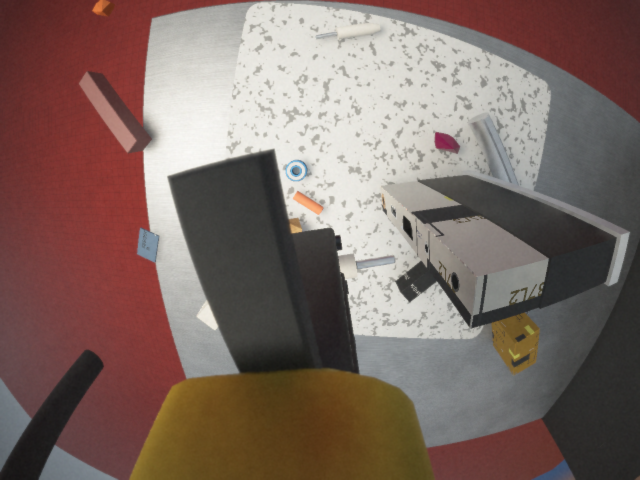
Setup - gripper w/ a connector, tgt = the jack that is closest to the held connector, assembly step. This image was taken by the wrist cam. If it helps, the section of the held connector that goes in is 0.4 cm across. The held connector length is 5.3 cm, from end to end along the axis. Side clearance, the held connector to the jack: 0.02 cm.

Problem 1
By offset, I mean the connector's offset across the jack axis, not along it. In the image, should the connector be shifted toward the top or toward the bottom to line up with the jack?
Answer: Toward the top

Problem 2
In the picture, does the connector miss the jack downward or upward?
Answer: It misses downward in the picture.

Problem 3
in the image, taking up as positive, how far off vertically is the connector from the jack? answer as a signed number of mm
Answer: -2 mm

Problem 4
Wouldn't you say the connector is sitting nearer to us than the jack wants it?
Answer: Yes

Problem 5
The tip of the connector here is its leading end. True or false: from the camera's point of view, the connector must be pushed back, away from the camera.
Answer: True

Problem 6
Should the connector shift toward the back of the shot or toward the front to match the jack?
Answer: Toward the back
